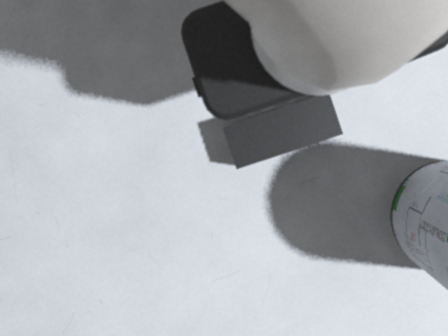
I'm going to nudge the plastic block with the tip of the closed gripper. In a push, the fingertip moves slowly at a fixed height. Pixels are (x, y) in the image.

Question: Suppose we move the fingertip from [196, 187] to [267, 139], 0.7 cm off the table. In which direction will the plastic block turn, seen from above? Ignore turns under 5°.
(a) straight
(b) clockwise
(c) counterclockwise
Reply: a
